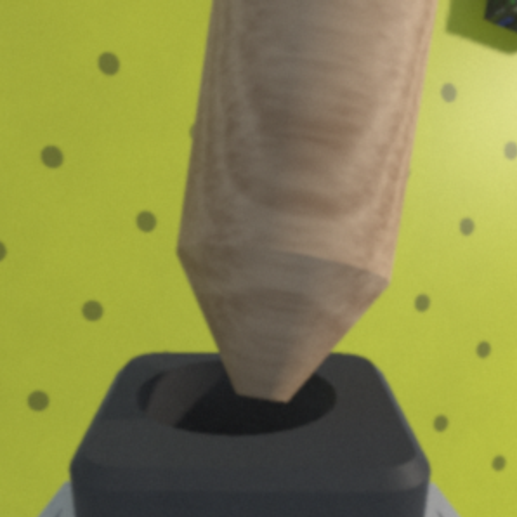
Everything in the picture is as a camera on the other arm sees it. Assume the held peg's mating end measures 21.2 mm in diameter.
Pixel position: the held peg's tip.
(261, 397)
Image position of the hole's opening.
(236, 392)
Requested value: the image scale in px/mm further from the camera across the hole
3.5
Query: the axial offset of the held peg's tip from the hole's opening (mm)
1 mm
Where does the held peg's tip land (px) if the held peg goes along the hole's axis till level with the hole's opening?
(261, 408)
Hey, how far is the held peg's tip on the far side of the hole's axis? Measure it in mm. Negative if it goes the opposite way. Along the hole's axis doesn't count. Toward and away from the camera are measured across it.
-4
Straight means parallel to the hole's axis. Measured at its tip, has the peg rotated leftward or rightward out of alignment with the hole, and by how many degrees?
Leftward, 8.6°
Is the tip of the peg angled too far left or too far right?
Too far left
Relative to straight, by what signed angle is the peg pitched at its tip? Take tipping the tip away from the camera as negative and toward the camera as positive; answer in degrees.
+19.8°
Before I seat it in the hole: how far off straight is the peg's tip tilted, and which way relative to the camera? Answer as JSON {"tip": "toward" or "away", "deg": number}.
{"tip": "toward", "deg": 19.8}
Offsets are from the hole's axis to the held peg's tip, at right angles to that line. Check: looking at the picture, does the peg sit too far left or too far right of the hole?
Too far right
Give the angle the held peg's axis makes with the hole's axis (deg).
21.6 degrees
